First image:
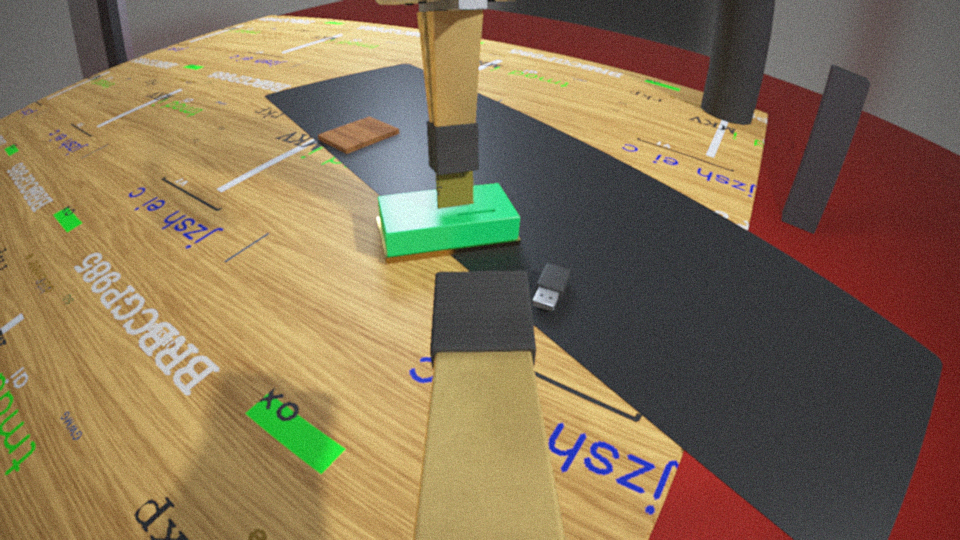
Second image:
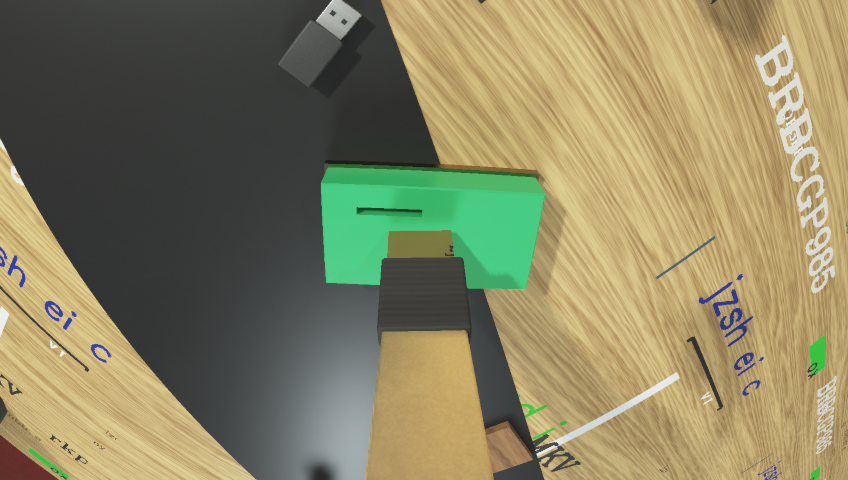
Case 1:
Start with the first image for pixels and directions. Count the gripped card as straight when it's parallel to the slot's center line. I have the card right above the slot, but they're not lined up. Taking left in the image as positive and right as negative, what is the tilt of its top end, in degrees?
3°
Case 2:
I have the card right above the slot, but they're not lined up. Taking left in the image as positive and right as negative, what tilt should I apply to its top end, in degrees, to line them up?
-3°
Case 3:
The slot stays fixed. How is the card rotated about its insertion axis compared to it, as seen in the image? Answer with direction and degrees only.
counterclockwise 4 degrees
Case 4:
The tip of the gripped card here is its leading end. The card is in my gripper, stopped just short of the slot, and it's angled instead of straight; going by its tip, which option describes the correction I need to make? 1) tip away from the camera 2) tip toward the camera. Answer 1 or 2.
1
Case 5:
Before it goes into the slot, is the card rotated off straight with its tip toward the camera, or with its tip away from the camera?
It's rotated with its tip toward the camera.
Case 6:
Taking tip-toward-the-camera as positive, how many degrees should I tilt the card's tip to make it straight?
-10 degrees
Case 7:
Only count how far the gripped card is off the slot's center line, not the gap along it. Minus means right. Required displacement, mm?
-13.4 mm
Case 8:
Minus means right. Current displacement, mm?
13.4 mm
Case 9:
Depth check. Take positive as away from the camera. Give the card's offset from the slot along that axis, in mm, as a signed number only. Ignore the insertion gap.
+3.3
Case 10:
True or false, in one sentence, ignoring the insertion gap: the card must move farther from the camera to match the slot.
False, it must not move farther from the camera.
